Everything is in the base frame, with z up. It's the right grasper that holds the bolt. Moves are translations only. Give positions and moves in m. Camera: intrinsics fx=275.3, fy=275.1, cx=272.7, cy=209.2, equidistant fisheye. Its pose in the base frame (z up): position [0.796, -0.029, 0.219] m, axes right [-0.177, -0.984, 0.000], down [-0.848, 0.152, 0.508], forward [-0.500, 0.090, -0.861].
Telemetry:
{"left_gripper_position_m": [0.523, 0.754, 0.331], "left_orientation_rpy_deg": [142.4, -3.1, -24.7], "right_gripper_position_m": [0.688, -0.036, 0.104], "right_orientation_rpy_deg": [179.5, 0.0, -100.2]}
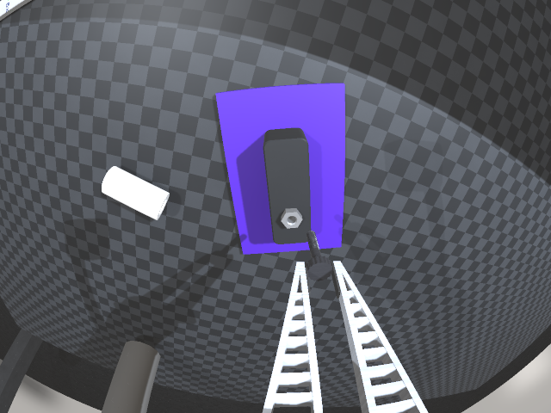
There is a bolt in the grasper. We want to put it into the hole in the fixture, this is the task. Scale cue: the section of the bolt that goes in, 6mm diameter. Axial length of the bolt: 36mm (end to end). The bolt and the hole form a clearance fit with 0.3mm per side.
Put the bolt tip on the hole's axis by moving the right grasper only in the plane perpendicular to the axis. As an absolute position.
[0.680, -0.024, 0.104]

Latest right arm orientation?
[179.5, 0.0, -100.2]

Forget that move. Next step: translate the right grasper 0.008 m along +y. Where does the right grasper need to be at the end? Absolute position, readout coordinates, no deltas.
[0.688, -0.028, 0.104]
